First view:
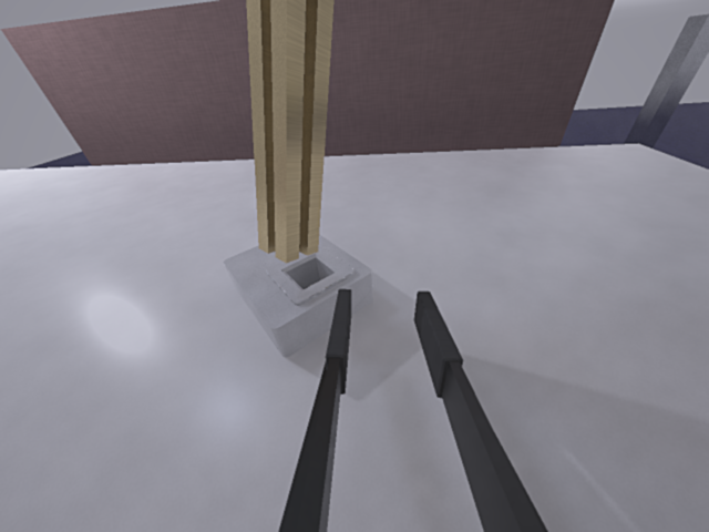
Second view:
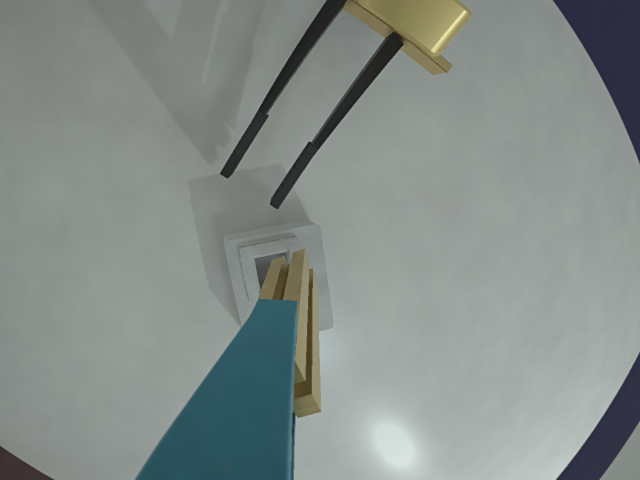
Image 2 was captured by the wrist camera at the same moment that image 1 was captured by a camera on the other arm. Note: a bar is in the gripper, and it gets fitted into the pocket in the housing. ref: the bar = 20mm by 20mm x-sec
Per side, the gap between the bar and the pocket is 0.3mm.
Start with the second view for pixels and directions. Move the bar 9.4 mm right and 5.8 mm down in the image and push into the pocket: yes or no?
No. That move goes the wrong way. Tilt the bar's tail end 15° right and 4° up in the image, pivoting on its leading end. Twist it 13° clockwise, as seen from its tail end. Move the bar 9.4 mm left and 5.8 mm down in the image. Then guide it straight in.
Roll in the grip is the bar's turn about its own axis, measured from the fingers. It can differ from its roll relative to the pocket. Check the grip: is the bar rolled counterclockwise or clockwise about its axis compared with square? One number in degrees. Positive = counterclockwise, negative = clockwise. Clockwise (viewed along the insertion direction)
23
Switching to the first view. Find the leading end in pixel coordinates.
[289, 250]
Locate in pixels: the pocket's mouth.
[309, 270]
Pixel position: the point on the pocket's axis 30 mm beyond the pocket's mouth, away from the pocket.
[298, 222]
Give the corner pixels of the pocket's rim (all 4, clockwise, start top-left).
[284, 269], [315, 255], [335, 270], [302, 287]
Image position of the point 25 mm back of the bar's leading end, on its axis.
[289, 198]
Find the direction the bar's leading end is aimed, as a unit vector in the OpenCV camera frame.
[-0.12, 0.88, 0.46]
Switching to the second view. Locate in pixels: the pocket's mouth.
[273, 271]
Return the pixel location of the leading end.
[294, 269]
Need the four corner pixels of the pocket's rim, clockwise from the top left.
[254, 258], [286, 252], [292, 283], [260, 290]
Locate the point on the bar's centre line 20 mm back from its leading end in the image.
[292, 282]
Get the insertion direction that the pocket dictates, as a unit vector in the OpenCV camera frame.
[-0.28, -0.17, 0.94]
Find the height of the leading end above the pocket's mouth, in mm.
20.6
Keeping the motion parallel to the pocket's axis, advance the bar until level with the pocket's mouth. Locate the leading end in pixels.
[288, 261]
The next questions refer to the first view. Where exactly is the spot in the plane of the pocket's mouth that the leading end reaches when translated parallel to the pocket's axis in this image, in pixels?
[297, 282]
